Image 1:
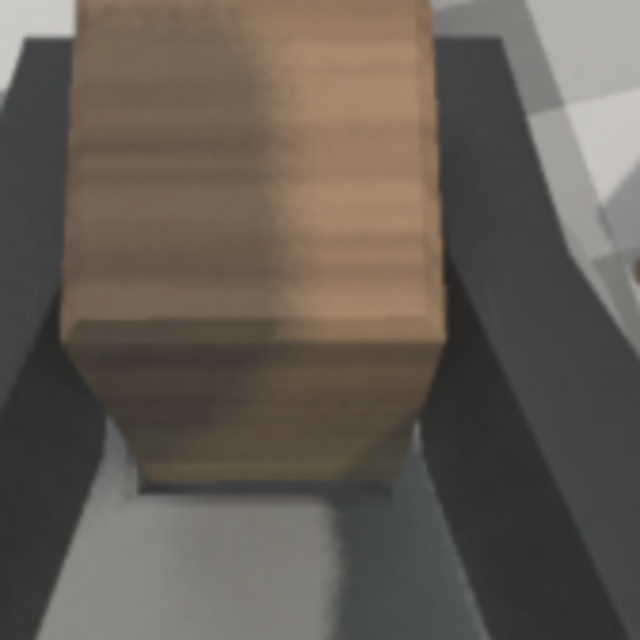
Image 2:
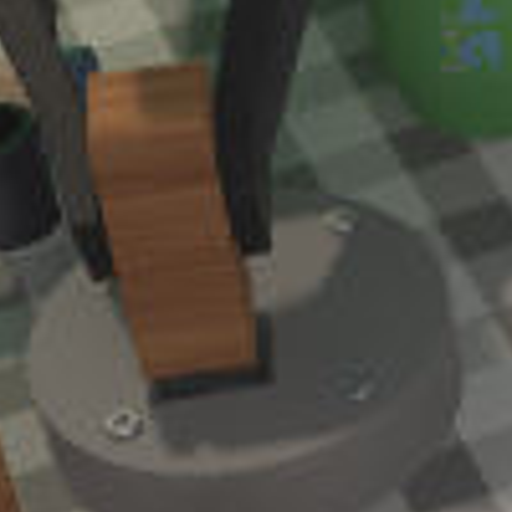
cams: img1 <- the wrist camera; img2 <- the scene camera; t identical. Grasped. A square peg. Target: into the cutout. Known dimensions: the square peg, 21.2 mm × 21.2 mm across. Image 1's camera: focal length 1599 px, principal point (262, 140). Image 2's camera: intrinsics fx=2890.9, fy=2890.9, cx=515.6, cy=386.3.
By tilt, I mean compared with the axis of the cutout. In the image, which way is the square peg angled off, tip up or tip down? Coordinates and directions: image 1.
Tip up
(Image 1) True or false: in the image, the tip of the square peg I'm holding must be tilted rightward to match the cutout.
False
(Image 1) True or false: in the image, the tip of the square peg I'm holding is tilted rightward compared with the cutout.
True
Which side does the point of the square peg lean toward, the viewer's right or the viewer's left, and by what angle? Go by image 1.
The viewer's right, 1.8°
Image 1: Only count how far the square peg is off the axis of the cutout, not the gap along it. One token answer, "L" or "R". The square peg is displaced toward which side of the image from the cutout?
R
